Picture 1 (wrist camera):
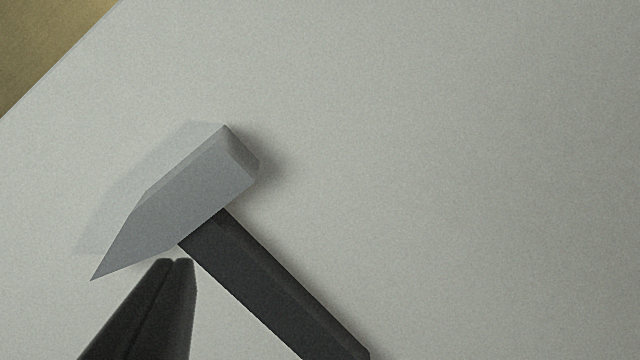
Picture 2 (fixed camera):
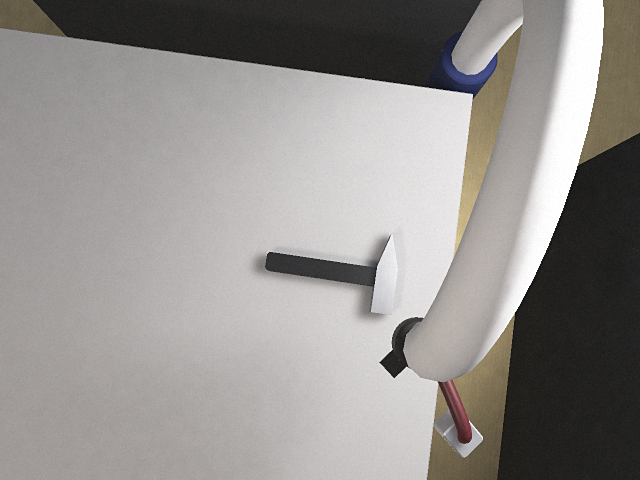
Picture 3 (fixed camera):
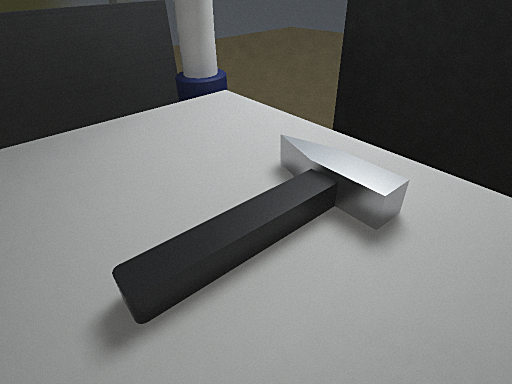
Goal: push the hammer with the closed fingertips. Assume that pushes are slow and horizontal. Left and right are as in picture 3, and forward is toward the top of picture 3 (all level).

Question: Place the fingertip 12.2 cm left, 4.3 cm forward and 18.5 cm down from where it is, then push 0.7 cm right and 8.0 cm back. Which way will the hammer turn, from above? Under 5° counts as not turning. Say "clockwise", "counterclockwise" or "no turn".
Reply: counterclockwise
